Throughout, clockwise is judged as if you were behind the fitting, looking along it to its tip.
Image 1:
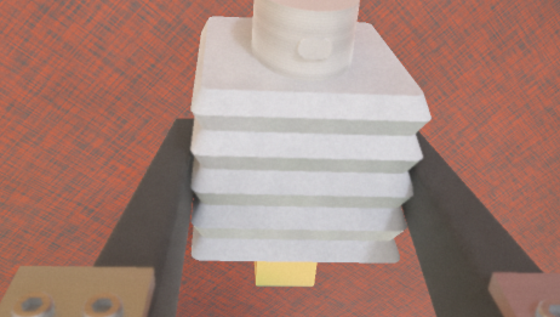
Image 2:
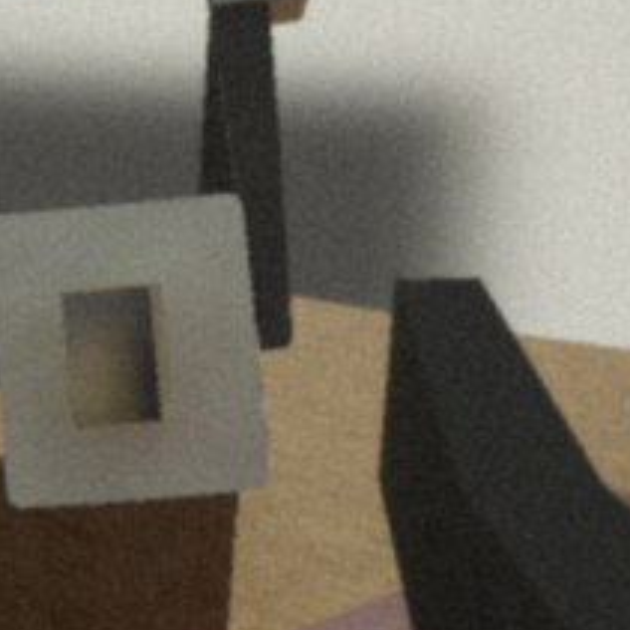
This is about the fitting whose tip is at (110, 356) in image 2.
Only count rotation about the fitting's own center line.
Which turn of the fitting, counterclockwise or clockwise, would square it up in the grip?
clockwise
